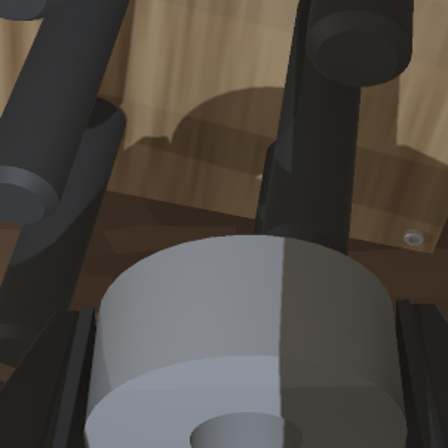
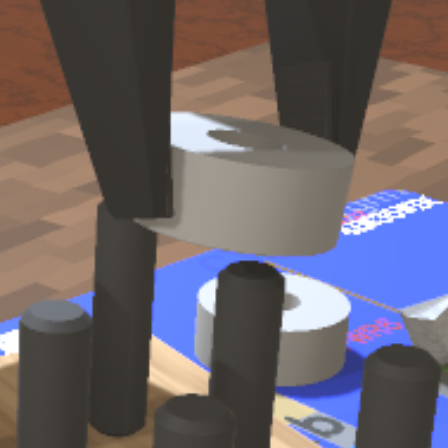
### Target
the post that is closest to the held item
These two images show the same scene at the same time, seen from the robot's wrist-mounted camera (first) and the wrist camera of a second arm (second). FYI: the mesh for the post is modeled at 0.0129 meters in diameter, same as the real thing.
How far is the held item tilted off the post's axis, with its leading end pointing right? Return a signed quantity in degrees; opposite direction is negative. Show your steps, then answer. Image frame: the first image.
Leading end at (246, 320)
10 mm back along its center line: (246, 393)
If it were straight, that would be at (235, 393)
The difference has a component of 11.3 px right
At about 7.75 px/mm, that's 11.3 / 7.75 = 1.5 mm
Its rear end leans asin(1.5 / 10) = 9° that way, so its leading end points left
=> -9
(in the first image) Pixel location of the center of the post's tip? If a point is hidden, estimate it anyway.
(302, 260)
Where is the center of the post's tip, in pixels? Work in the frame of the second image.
(252, 270)
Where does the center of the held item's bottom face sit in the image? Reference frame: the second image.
(229, 223)
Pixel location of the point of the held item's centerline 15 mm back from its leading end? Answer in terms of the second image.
(244, 144)
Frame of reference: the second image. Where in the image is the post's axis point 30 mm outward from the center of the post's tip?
(265, 115)
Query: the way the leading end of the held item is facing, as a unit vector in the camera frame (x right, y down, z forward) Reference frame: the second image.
[-0.15, 0.93, 0.33]
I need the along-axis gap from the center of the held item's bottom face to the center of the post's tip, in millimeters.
10.5 mm
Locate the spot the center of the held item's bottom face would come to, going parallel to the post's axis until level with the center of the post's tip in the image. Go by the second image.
(224, 276)
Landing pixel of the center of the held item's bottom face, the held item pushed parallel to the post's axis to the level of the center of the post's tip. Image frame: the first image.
(257, 253)
